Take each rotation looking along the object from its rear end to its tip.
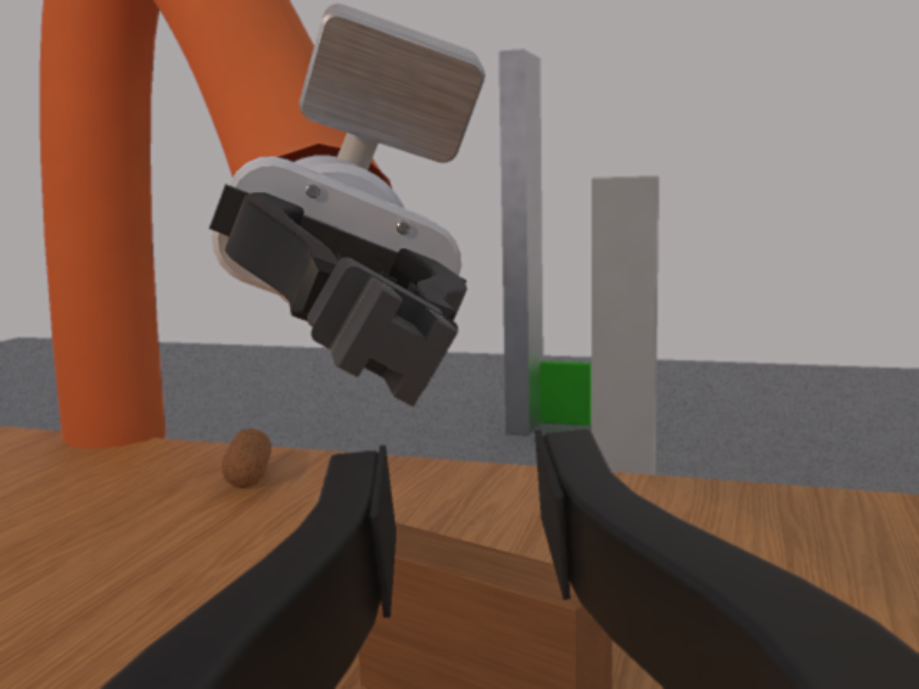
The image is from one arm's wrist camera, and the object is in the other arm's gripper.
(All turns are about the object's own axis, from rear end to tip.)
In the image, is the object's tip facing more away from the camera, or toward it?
toward

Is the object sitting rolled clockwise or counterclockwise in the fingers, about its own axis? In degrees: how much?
8° counterclockwise

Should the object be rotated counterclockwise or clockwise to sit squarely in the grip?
clockwise
